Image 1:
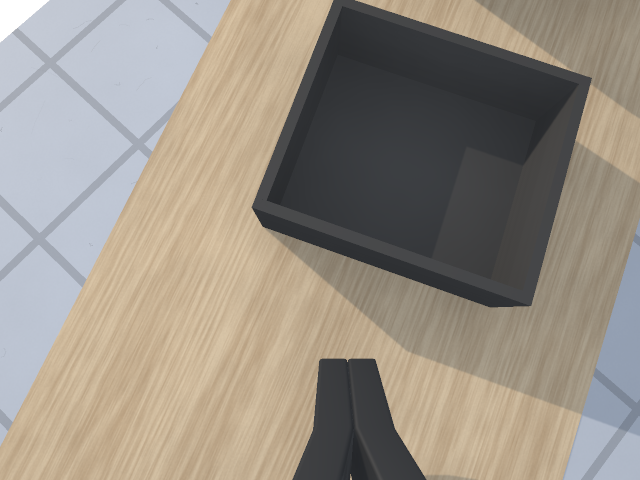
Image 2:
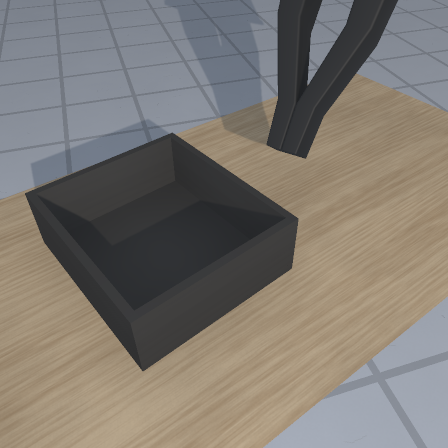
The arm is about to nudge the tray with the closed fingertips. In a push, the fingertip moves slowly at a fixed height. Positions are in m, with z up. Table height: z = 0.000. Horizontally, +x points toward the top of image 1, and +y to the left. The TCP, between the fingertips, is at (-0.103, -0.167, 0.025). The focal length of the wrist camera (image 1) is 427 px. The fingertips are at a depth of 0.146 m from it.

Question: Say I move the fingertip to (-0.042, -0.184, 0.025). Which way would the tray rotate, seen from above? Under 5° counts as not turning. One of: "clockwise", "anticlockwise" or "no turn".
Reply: no turn
